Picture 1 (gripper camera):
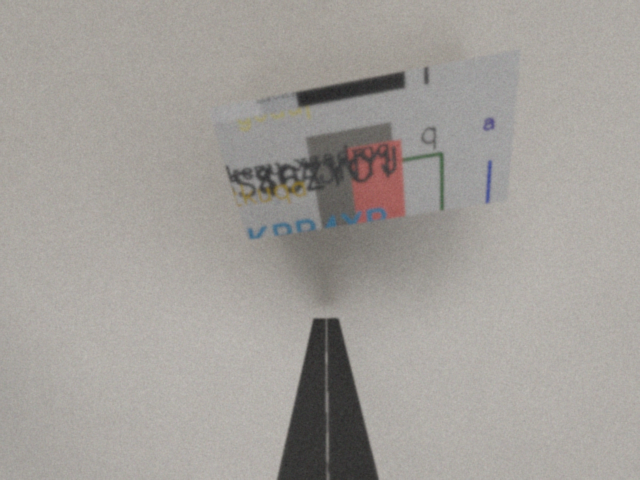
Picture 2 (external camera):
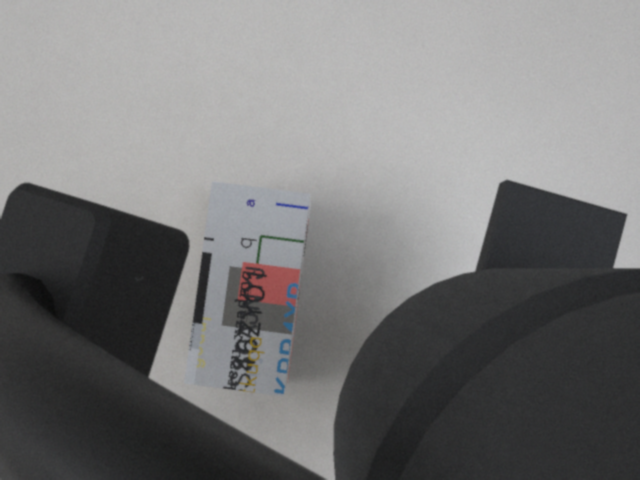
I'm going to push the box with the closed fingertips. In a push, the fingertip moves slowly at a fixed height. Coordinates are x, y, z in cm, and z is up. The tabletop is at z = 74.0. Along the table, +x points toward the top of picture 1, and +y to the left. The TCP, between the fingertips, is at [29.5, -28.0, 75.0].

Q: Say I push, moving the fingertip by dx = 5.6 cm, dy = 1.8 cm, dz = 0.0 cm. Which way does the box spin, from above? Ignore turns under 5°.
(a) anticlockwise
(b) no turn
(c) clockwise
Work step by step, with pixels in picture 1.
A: The push goes from [326, 325] to [260, 159].
In picture 1, it goes mostly up.
The center of mass is at [359, 147].
The push's line passes left of the center of mass.
Pushing up, left of the center of mass, turns it clockwise.
Answer: c

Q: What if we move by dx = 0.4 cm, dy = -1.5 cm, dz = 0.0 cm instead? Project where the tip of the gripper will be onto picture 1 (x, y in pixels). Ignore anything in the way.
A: [369, 316]

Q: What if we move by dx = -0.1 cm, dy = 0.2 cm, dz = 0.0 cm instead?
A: [319, 327]
